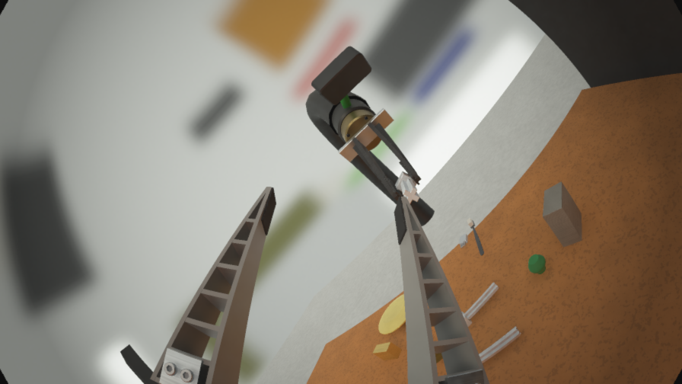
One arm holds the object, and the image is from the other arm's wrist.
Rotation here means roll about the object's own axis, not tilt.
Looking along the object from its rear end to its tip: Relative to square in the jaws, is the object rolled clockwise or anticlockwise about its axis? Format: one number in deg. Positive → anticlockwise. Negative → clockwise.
-21
